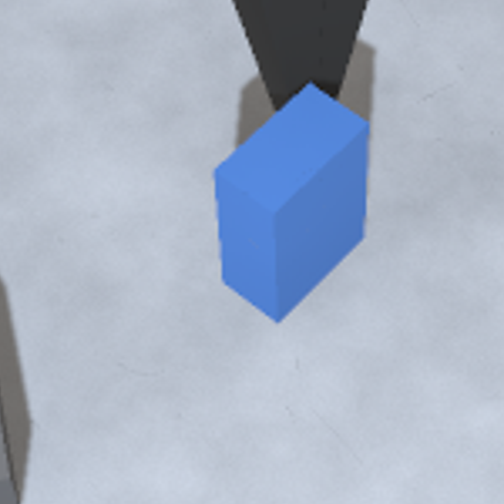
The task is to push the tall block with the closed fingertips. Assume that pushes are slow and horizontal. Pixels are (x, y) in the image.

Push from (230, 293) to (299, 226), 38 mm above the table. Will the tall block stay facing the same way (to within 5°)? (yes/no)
no
